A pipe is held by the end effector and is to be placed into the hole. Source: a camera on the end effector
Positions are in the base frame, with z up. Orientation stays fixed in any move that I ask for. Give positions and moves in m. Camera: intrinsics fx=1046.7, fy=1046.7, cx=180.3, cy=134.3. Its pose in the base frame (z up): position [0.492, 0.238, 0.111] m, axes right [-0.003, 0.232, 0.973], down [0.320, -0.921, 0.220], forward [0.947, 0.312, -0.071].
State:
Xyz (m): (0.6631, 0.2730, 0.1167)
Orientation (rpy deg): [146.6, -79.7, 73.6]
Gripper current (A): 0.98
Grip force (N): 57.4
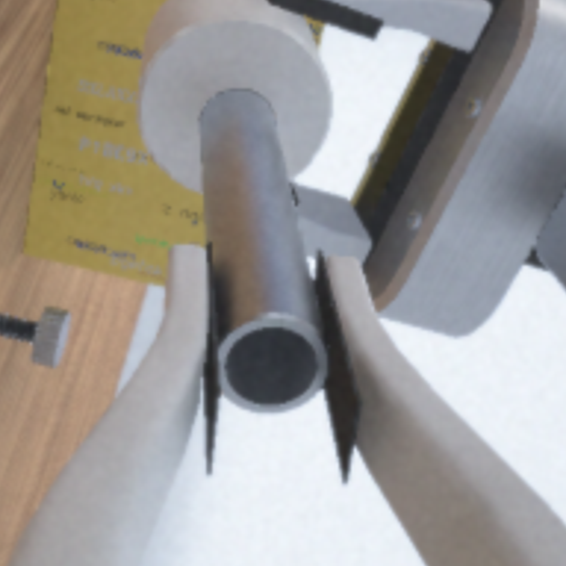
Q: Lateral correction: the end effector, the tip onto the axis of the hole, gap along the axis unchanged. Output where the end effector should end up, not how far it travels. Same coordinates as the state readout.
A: (0.6651, 0.2709, 0.1177)
